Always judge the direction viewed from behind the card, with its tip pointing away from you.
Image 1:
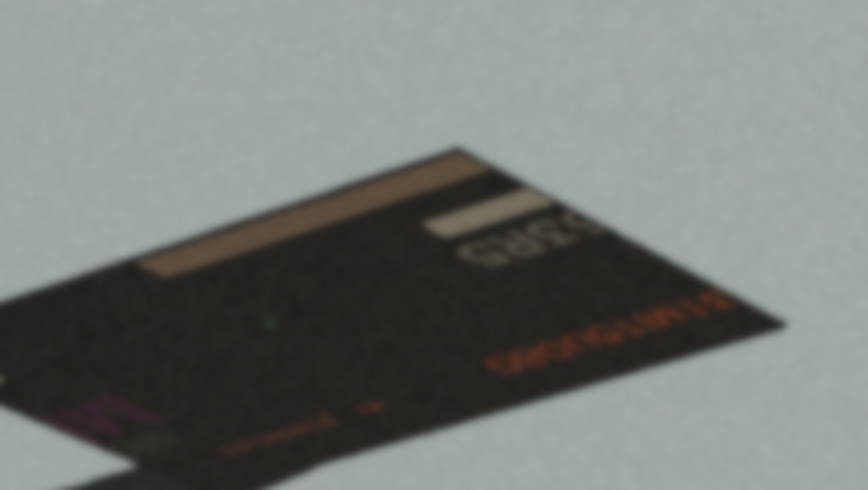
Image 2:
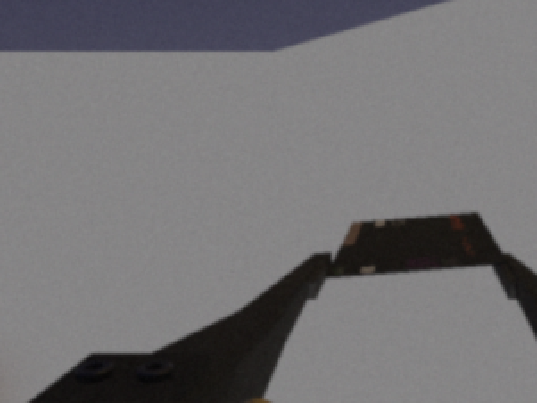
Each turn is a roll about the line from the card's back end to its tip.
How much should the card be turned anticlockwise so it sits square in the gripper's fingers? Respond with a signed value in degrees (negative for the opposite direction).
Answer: -5
